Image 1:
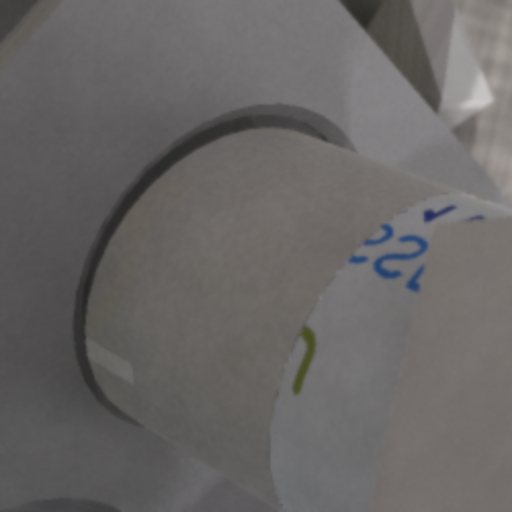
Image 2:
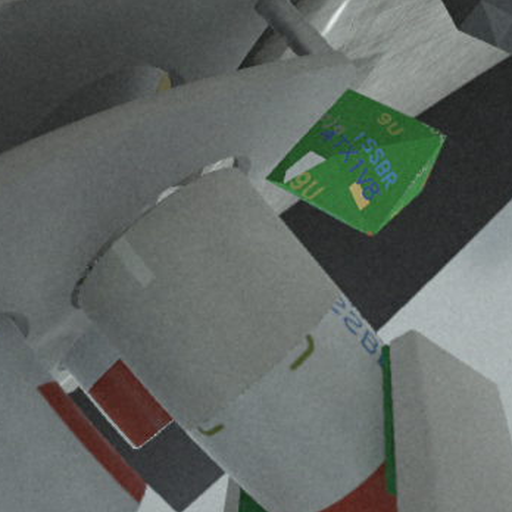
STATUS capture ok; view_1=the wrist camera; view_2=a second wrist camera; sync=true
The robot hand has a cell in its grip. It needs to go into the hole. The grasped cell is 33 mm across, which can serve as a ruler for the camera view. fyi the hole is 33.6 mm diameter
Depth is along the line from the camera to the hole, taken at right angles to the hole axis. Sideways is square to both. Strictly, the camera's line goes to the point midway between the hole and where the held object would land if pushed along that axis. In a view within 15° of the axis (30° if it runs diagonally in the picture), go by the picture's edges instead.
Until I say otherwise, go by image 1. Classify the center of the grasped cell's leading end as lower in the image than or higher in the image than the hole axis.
Lower
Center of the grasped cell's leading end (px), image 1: (239, 274)
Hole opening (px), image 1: (246, 266)
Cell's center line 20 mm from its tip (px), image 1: (377, 340)
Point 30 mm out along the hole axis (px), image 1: (463, 370)
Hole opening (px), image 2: (162, 234)
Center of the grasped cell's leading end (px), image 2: (159, 237)
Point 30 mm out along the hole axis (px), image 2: (282, 378)
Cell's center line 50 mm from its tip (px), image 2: (362, 466)
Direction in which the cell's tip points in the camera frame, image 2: [-0.63, -0.76, -0.15]
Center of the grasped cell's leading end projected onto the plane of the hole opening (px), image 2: (158, 236)
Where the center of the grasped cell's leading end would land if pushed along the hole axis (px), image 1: (237, 273)
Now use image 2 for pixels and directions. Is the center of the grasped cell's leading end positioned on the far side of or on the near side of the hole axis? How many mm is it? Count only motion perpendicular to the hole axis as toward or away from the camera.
Near side, 1.0 mm
